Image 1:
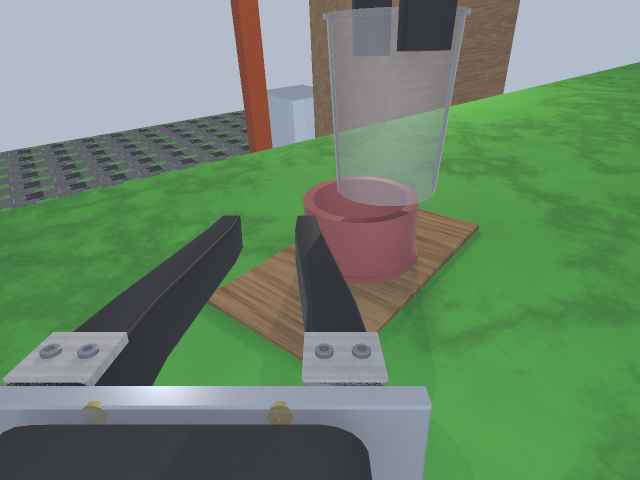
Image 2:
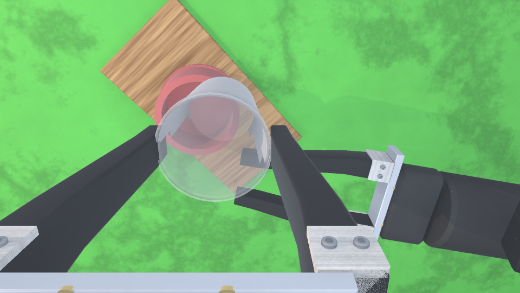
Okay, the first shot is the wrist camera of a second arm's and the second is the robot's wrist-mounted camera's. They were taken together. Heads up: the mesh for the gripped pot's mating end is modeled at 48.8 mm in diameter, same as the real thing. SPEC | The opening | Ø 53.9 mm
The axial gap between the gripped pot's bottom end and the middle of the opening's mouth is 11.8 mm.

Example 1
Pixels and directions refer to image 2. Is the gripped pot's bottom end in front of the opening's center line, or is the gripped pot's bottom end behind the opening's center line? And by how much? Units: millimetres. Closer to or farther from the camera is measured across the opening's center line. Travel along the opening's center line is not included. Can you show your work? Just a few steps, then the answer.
Image 2: tip at (222,110), opening at (197,116)
Image 1: tip at (385,188), opening at (360,196)
Let g be the gap along the axis, d the offset away from image 2's camera, and s the offset to the right in image 2
s ≈ 17.6 mm
In image 2 it looks -8.7 mm out along the axis: 0.31 g + 0.94 d - 0.1 s = -8.7
In image 1 it looks 4.2 mm out along the axis: 0.92 g - 0.04 d - 0.4 s = 4.2
Solving: g = 11.7 mm, d = -11.3 mm
Answer: 11.3 mm in front
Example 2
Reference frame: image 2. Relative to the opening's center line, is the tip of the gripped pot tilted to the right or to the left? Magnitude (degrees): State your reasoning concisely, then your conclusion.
Tip at (222,110)
50 mm back along its center line: (217,132)
If it were straight, that would be at (222,134)
The difference has a component of 4.9 px to the left
At about 1.7 px/mm, that's 4.9 / 1.7 = 2.9 mm
Its tail end leans asin(2.9 / 50) = 3° that way, so its tip points to the right
Answer: 3 degrees right
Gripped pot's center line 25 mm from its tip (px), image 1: (388,139)
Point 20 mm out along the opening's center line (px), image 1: (360,162)
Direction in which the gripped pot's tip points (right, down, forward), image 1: [0.02, 0.90, 0.44]
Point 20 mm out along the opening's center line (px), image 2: (195,125)
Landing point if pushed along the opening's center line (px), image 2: (222,105)
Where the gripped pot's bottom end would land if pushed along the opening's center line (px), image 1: (384,209)
